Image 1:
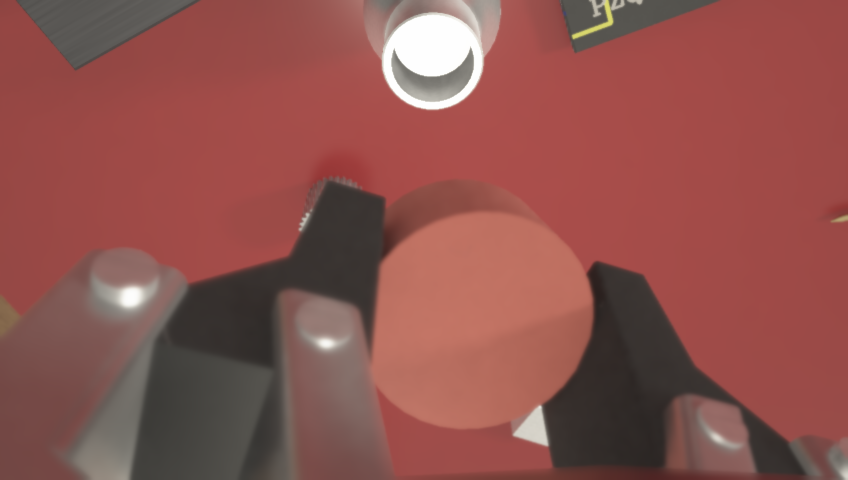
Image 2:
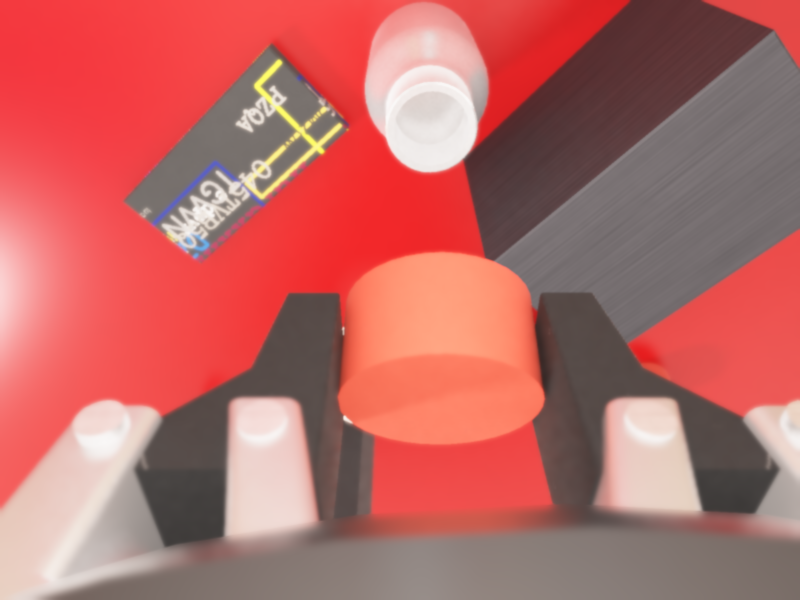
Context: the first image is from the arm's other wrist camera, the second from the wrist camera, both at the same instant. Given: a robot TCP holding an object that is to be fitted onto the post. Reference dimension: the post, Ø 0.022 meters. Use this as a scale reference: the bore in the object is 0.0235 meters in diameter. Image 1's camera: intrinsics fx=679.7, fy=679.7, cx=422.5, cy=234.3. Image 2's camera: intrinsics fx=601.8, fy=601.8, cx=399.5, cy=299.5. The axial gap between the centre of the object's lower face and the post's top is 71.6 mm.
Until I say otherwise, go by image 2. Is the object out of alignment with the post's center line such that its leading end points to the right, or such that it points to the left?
right

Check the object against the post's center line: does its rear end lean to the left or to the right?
left

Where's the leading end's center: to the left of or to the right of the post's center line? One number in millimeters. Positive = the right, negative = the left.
-2

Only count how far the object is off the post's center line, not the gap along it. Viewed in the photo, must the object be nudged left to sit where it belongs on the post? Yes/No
No
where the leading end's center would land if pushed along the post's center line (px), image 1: (444, 61)

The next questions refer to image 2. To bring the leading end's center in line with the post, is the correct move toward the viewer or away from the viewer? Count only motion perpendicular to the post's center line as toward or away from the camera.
toward
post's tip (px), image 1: (432, 63)
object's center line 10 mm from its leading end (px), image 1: (469, 308)
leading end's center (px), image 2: (437, 309)
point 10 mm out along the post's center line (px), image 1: (433, 83)
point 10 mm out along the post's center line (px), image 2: (433, 144)

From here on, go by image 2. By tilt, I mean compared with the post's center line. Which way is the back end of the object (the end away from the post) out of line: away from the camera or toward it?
Away from the camera

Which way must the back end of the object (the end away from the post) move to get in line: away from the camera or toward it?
Toward it
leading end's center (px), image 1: (455, 276)
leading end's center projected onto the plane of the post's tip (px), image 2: (422, 135)
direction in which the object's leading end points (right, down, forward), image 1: [-0.12, -0.31, 0.94]
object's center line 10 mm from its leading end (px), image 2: (439, 371)
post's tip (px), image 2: (431, 129)
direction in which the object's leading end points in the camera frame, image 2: [0.02, -0.82, 0.58]

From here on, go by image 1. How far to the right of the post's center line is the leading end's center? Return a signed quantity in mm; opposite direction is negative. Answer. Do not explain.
2

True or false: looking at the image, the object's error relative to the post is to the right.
True
